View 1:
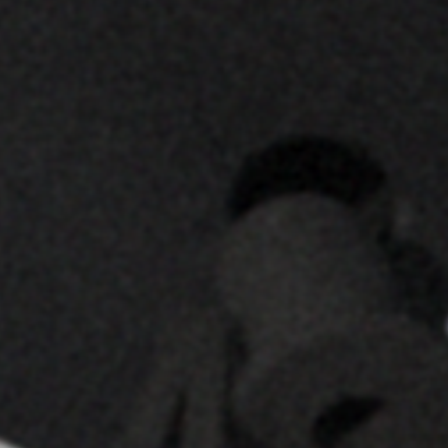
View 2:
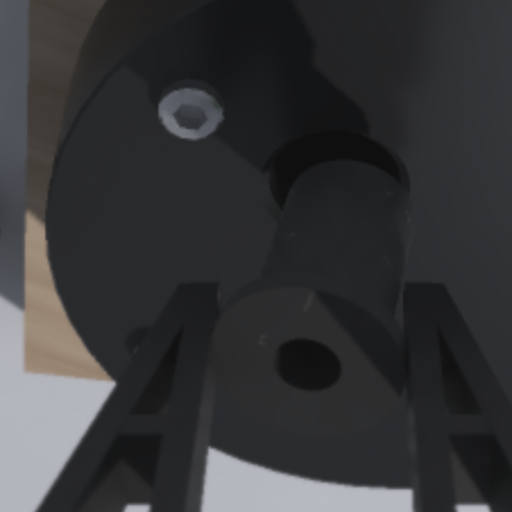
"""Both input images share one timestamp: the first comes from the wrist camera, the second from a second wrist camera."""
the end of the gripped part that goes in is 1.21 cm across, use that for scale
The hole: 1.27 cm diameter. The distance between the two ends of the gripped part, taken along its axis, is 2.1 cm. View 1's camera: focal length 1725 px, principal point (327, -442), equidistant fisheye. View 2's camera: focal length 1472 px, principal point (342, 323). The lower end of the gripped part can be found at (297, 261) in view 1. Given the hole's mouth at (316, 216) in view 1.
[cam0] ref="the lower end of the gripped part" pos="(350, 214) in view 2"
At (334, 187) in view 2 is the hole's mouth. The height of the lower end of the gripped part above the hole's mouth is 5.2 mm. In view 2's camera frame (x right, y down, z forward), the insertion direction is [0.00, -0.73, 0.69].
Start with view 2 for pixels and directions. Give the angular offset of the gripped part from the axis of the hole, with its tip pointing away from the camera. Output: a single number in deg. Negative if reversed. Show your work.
If it were straight, the gripped part would be seen about 42° from end-on
It's seen about 37° from end-on
Its tail end leans 42 - 37 = 5° toward the camera, so its tip points away from the camera
So: 5
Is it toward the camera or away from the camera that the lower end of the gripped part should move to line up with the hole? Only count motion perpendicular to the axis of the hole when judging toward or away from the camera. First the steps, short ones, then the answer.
View 2: tip at (350, 214), hole at (334, 187)
View 1: tip at (297, 261), hole at (316, 216)
Let g be the gap along the axis, d the offset away from view 2's camera, and s the offset to the right in view 2
s ≈ 1.5 mm
In view 2 it looks 2.4 mm out along the axis: 0.66 g + 0.75 d - 0.01 s = 2.4
In view 1 it looks 3.5 mm out along the axis: 0.44 g - 0.9 d + 0.03 s = 3.5
Solving: g = 5.2 mm, d = -1.3 mm
So: Away
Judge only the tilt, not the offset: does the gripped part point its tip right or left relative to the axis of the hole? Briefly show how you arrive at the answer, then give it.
Tip at (350, 214)
20 mm back along its center line: (309, 355)
If it were straight, that would be at (351, 376)
The difference has a component of 41.3 px left
At about 12.01 px/mm, that's 41.3 / 12.01 = 3.4 mm
Its tail end leans asin(3.4 / 20) = 10° that way, so its tip points right
So: Right
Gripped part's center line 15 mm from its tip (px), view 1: (336, 375)
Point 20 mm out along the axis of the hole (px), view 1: (318, 341)
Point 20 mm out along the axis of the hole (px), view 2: (333, 341)
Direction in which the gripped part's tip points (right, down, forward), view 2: [0.17, -0.64, 0.75]
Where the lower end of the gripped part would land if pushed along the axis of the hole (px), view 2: (350, 177)
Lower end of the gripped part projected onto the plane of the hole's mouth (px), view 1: (297, 231)
